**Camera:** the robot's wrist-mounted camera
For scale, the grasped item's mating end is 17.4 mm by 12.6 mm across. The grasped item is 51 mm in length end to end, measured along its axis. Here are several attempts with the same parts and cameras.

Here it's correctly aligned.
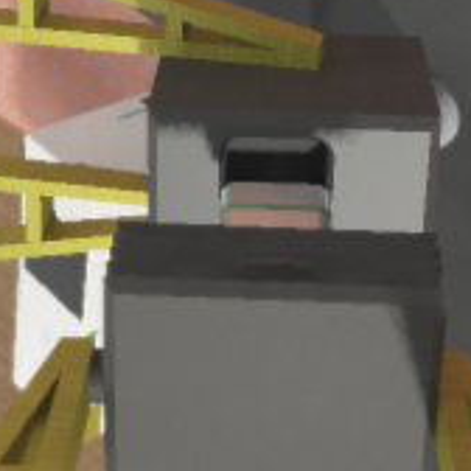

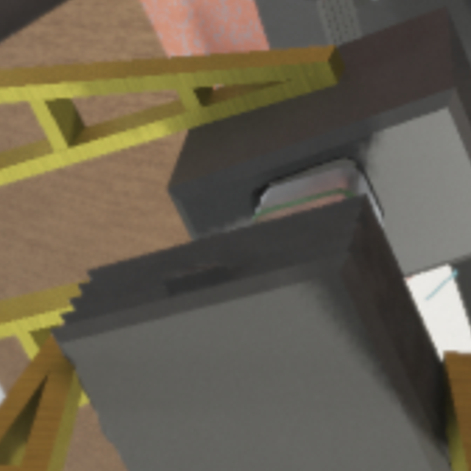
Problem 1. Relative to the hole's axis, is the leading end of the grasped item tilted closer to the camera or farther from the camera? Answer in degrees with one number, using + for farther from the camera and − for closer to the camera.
-4
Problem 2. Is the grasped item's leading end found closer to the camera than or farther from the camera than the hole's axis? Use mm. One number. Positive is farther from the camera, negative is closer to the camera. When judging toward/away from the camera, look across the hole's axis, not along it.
-1.4
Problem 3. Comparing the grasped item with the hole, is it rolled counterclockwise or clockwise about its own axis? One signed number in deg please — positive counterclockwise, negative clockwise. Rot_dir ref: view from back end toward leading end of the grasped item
0
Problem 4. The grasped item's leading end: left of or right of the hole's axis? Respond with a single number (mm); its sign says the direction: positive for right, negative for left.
1.0
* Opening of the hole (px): [317, 208]
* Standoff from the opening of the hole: 2.2 mm

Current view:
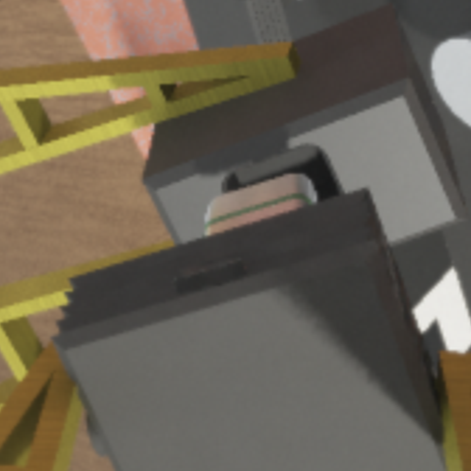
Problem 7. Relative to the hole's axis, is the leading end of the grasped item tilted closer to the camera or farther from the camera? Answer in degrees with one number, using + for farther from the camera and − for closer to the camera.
0
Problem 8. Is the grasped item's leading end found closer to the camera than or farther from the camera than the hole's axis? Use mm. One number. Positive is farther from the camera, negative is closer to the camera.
-4.3
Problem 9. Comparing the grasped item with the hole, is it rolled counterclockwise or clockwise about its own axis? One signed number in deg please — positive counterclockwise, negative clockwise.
-4
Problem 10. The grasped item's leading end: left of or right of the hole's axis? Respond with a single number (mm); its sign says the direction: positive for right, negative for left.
-2.5
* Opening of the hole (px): [283, 193]
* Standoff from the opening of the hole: 16.2 mm

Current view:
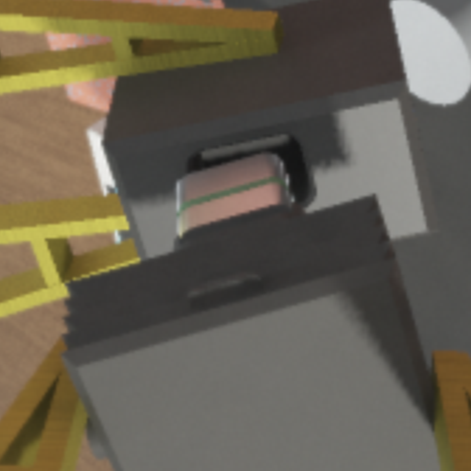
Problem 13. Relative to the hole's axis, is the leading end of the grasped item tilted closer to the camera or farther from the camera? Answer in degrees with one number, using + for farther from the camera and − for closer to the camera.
-1
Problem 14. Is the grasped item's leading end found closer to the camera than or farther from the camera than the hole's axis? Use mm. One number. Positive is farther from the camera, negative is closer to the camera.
0.6
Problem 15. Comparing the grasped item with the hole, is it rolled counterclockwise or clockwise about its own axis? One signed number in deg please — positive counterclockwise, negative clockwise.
2
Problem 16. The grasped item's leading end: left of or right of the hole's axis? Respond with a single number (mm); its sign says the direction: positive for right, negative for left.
-2.5
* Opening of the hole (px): [251, 180]
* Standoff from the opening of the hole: 3.3 mm

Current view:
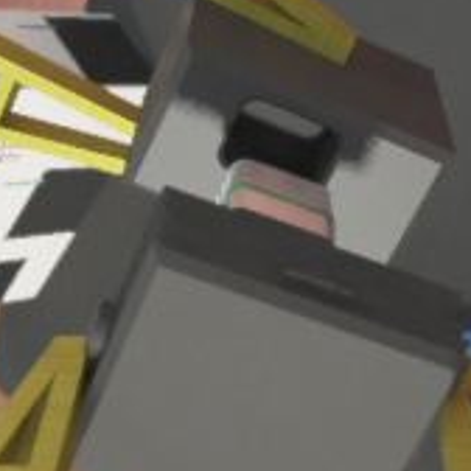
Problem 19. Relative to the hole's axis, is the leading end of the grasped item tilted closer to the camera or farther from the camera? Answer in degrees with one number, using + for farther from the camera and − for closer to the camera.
-4
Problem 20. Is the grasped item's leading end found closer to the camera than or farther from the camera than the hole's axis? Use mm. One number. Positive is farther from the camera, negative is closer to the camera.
2.7
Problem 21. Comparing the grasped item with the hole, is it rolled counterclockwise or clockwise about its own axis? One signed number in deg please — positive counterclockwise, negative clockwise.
3
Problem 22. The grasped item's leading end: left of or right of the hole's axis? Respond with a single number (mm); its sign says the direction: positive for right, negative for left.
-1.1
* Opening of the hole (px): [281, 150]
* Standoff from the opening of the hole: 13.5 mm
